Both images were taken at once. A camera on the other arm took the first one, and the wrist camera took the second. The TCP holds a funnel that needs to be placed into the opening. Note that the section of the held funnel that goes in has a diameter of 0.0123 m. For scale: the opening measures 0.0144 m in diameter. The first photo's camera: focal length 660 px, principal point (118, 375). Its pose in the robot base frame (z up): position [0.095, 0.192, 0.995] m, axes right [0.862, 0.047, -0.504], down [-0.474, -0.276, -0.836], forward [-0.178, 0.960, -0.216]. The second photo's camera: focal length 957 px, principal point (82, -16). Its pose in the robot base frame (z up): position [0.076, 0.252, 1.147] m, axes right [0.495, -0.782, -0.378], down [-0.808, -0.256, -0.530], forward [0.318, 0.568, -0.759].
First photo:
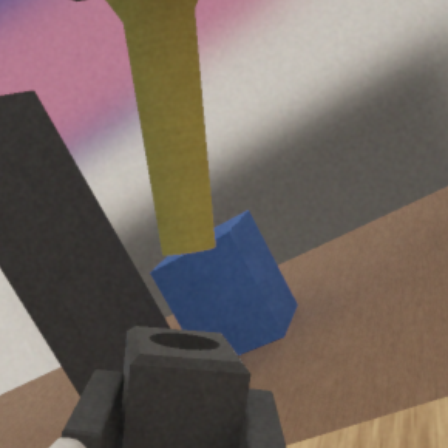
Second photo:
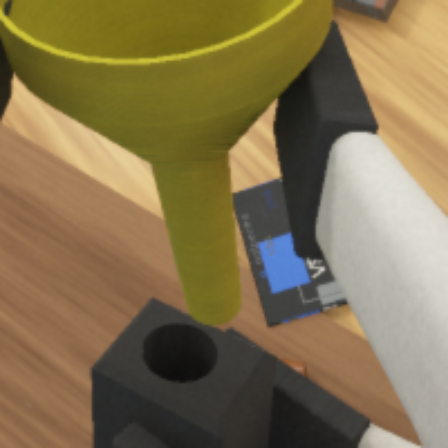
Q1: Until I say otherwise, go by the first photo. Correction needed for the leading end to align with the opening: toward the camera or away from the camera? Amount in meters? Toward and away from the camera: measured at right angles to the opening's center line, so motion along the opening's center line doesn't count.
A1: away, 0.0079 m
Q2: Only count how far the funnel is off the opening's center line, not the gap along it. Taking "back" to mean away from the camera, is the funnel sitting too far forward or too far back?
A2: too far forward
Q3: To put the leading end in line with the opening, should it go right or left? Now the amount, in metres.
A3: right, 0.0011 m
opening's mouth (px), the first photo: (184, 341)
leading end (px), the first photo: (188, 250)
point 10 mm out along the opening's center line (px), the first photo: (190, 292)
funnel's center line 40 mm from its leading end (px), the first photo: (158, 12)
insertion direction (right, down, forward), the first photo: [-0.08, 0.96, 0.28]
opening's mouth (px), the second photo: (179, 351)
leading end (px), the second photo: (213, 300)
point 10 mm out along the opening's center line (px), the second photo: (180, 312)
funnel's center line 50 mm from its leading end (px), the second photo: (178, 94)
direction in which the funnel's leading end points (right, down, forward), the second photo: [0.18, 0.79, 0.58]
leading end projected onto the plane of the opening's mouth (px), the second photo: (209, 377)
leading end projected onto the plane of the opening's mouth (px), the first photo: (177, 349)
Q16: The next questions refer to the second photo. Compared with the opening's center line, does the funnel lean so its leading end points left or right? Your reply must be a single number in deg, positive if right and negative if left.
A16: 7.6
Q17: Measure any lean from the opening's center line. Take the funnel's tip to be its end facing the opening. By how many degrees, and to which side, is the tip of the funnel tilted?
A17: 7.6° to the right
